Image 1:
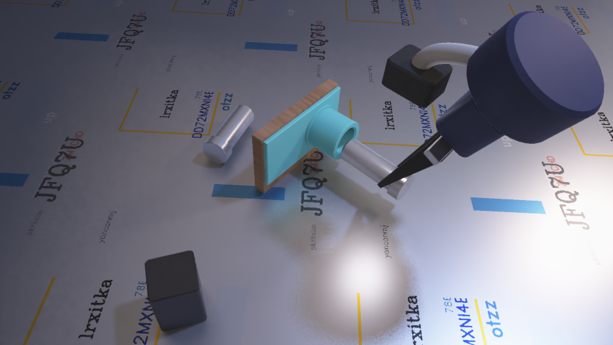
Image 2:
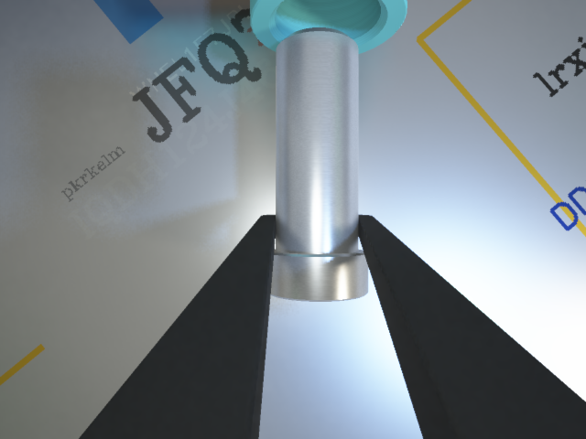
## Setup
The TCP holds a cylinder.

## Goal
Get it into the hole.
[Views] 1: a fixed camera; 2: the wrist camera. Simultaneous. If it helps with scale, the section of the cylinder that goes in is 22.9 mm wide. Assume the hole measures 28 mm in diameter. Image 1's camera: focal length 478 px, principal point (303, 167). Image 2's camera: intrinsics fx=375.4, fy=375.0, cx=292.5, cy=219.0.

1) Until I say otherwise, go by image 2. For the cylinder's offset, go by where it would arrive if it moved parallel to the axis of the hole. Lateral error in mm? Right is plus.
-3 mm
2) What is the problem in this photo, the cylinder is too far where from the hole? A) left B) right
A
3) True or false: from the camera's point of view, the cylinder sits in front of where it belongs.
False
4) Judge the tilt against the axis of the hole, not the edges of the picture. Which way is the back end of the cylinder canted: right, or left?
It's canted left.
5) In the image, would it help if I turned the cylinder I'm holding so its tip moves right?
No
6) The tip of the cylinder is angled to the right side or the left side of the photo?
It is angled to the right side.
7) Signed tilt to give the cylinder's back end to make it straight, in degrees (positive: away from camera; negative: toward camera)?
-2°
